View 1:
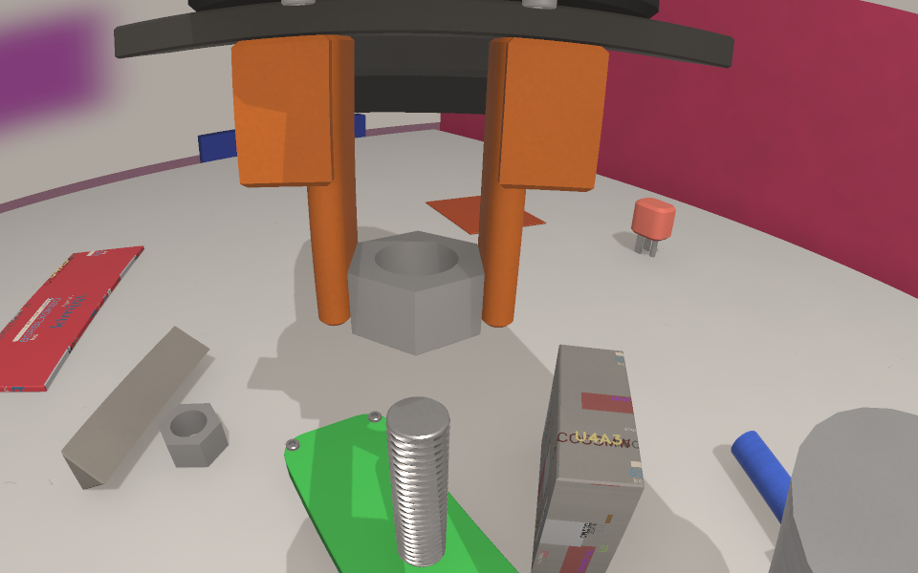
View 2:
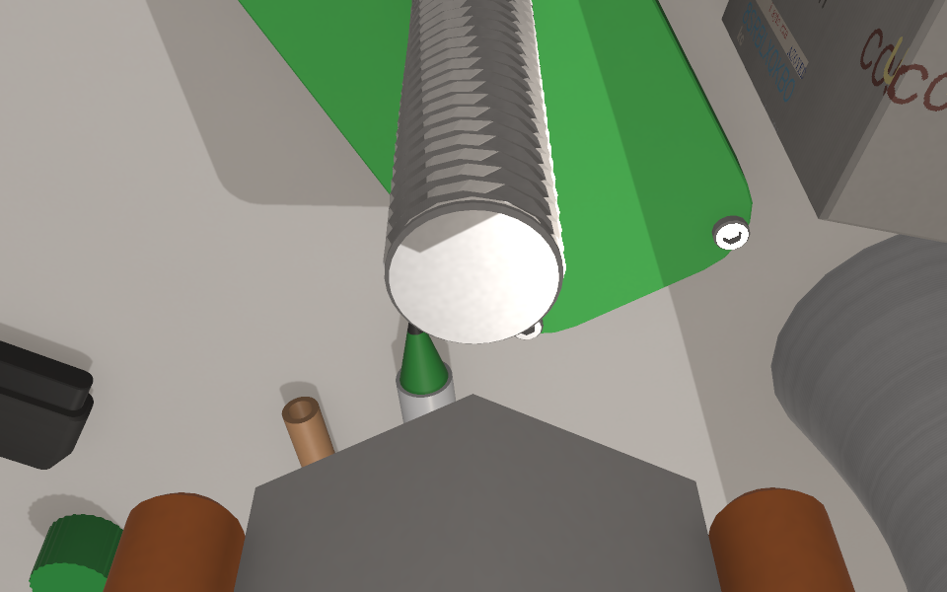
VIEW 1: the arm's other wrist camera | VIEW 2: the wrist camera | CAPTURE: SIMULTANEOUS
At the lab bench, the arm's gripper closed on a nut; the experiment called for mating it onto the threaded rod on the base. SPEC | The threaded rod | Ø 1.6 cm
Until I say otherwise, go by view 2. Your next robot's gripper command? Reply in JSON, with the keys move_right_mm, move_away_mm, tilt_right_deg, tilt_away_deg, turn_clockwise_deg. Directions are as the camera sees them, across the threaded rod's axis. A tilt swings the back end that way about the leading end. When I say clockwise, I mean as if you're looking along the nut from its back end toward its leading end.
{"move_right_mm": 0.0, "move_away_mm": 0.0, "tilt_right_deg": 0, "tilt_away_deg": 0, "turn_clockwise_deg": 0}
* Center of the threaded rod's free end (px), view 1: [417, 415]
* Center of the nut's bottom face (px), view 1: [416, 316]
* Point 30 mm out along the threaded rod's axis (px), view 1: [416, 308]
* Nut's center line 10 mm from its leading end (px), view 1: [416, 273]
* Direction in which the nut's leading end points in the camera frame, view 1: [-0.04, 0.89, 0.45]
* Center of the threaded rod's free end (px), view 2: [473, 280]
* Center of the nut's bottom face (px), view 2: [476, 557]
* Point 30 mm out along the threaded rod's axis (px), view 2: [476, 582]
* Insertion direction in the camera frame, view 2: [0.00, -0.63, 0.78]
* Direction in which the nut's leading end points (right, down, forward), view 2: [0.00, -0.63, 0.78]
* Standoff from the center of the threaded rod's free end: 28.2 mm
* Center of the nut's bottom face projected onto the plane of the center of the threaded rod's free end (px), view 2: [474, 280]
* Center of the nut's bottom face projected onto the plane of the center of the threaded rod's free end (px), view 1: [417, 415]

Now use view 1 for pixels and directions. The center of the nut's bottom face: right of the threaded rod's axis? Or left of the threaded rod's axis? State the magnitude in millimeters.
0.0 mm
